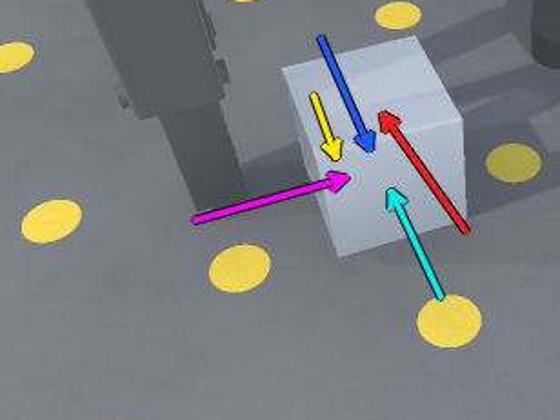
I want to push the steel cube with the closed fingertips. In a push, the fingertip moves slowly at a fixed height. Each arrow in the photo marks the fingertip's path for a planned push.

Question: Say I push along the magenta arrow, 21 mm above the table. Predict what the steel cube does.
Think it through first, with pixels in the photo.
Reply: The push goes from (195, 220) to (345, 178).
In the photo, it goes mostly right.
The center of mass is at (376, 145). Projected to the push's height, it's at (374, 126).
The push's line passes below the center of mass.
Pushing right, below the center of mass, turns it counterclockwise.
Answer: It slides, and turns counterclockwise by about 10° (seen from above).
